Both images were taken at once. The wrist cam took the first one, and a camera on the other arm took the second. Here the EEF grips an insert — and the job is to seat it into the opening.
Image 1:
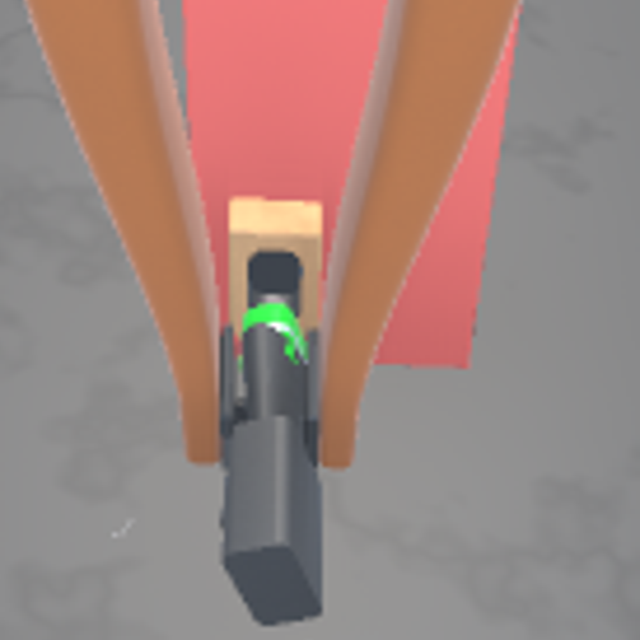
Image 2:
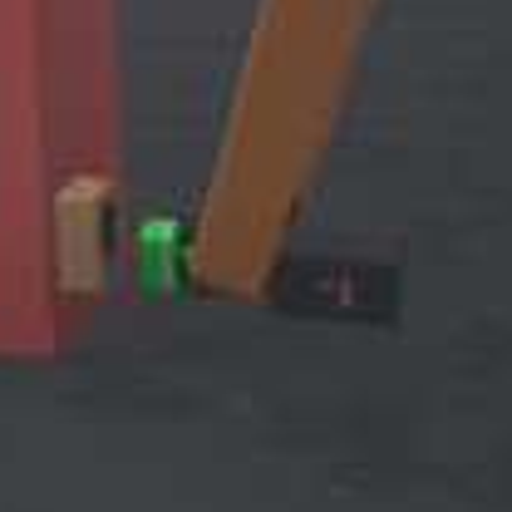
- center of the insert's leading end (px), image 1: (276, 337)
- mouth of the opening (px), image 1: (274, 287)
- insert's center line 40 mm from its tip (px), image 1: (273, 548)
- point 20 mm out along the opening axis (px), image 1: (273, 378)
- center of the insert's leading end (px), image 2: (147, 252)
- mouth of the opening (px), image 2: (108, 235)
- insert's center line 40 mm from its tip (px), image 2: (363, 277)
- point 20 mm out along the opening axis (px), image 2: (212, 241)
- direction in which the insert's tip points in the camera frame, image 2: [-0.95, -0.06, 0.30]
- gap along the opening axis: 7 mm
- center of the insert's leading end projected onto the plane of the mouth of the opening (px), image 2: (110, 250)
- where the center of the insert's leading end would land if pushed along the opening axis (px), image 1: (277, 304)

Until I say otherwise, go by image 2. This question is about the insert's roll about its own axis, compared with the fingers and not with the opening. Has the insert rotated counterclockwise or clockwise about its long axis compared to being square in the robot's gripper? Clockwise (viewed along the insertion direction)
counterclockwise

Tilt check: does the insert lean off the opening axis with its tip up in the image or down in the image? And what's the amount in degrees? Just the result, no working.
up, 3 degrees

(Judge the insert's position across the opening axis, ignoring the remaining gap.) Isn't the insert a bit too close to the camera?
No

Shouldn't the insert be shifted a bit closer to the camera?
Yes

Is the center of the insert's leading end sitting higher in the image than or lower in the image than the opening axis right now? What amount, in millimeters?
lower, 3 mm

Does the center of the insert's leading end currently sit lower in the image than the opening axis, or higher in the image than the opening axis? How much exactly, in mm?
lower, 3 mm

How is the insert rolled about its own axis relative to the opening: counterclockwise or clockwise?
counterclockwise

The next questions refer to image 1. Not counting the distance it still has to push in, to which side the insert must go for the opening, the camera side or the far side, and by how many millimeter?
To the camera side, 3 mm.

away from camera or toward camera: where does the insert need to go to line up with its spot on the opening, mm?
toward camera, 3 mm
